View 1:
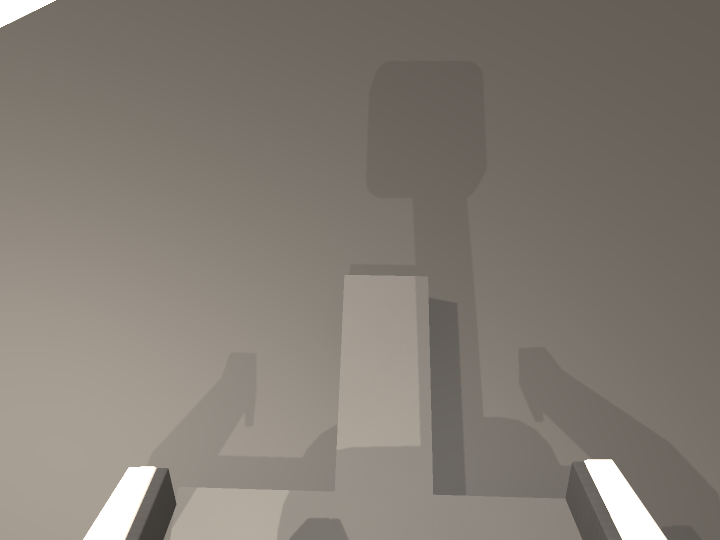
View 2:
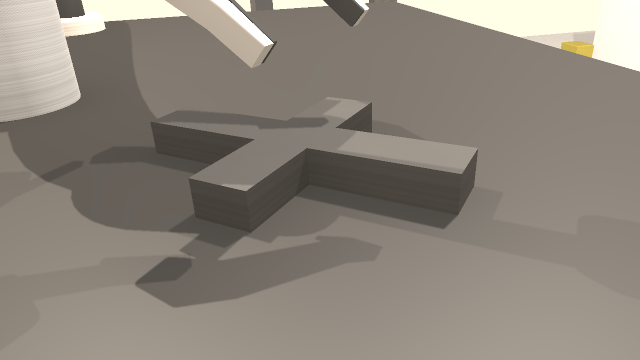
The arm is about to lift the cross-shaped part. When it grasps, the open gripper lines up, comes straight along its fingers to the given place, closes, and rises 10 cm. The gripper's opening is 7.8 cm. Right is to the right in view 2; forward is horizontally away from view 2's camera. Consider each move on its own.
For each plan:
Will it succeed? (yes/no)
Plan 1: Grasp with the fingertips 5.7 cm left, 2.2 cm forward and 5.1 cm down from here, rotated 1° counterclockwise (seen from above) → yes
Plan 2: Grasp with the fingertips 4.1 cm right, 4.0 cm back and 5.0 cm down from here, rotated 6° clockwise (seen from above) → yes
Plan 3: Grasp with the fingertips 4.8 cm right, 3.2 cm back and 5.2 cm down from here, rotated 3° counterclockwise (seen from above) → yes
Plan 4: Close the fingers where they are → no
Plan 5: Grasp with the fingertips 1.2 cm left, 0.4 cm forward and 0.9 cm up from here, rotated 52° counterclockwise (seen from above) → no
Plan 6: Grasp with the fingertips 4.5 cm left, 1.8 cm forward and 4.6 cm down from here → yes
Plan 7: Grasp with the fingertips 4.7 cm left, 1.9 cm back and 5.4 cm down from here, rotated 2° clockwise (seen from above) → no
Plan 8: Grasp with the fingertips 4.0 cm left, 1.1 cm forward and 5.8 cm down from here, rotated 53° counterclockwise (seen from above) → no
